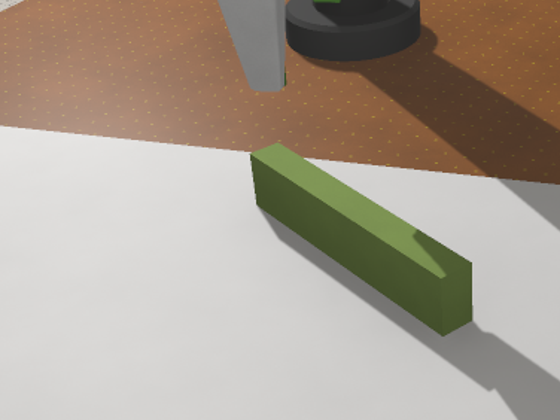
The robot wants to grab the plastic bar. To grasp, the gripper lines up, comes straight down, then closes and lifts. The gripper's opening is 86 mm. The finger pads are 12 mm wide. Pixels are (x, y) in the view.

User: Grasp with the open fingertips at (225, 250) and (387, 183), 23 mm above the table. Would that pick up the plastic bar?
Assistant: Yes
